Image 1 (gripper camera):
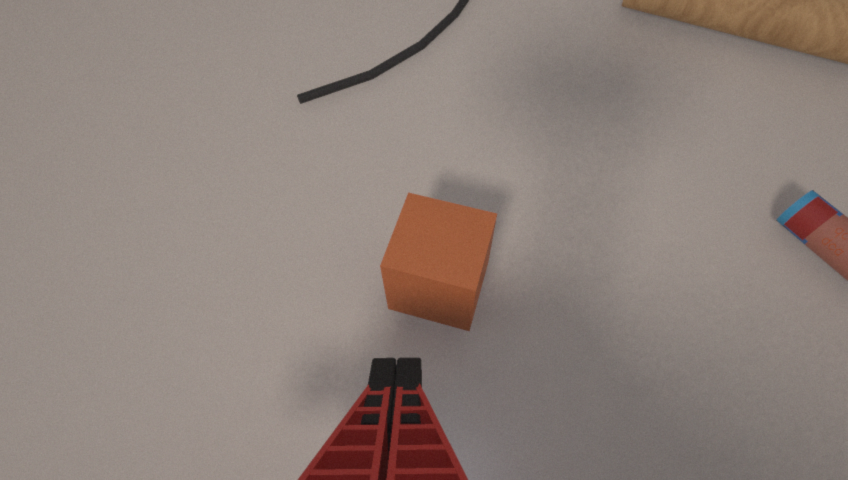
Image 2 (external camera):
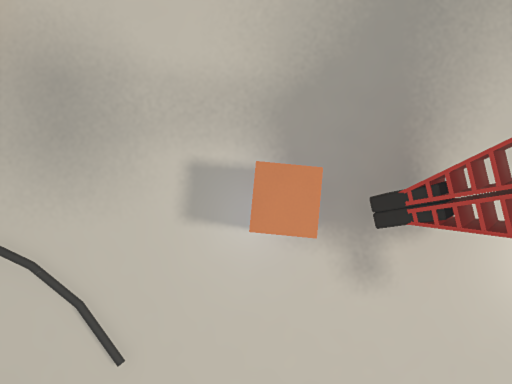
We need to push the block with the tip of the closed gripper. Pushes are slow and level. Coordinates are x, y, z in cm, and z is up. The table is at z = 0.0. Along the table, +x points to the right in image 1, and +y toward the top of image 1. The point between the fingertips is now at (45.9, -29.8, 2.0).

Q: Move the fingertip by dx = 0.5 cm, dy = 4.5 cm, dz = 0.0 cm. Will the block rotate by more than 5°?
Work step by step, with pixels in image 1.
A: The push goes from (397, 387) to (415, 254).
In image 1, it goes mostly up.
The center of mass is at (439, 263).
The push's line passes left of the center of mass.
Pushing up, left of the center of mass, turns it clockwise.
Answer: Yes.
